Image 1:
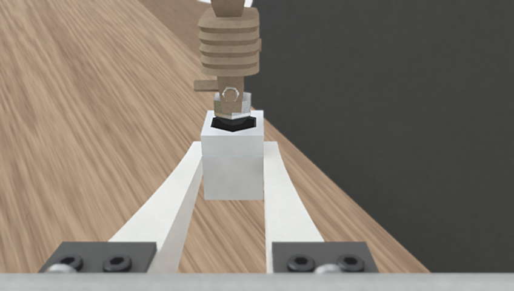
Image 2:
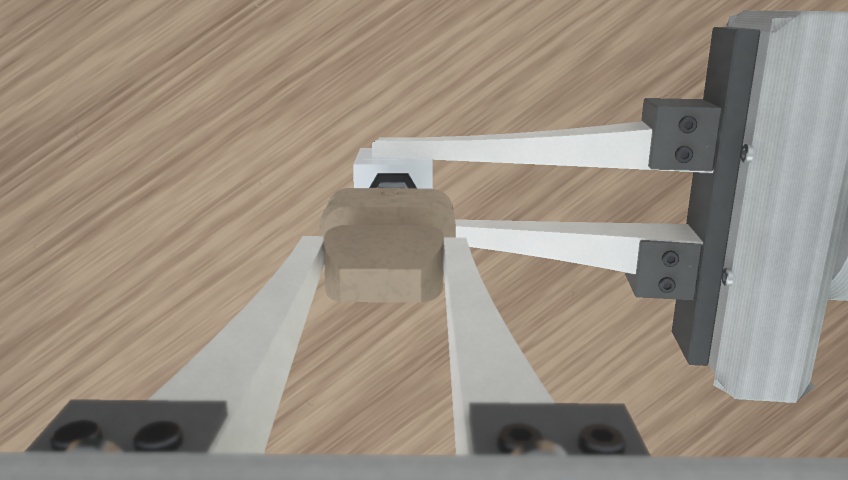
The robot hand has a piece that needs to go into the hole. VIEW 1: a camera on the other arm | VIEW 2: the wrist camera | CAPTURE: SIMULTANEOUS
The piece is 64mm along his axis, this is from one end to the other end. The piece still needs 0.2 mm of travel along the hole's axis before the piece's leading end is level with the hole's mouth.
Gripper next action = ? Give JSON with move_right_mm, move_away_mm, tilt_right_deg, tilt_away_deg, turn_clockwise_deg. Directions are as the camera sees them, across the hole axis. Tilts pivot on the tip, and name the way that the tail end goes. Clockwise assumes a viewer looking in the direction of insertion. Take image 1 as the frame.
{"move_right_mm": 0.2, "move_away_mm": 0.0, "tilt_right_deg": 0, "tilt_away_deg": 0, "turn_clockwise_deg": 0}
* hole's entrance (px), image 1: (233, 122)
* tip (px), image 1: (233, 121)
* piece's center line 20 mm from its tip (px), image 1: (231, 63)
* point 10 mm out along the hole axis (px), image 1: (233, 93)
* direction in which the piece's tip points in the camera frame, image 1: [0.00, 0.90, 0.43]
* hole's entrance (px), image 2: (393, 198)
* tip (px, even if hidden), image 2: (393, 199)
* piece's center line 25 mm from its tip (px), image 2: (389, 226)
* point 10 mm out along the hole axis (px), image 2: (391, 208)
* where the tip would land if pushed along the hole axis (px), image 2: (393, 199)
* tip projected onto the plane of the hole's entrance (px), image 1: (233, 122)
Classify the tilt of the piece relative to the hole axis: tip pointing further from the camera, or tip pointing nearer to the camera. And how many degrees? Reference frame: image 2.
0°
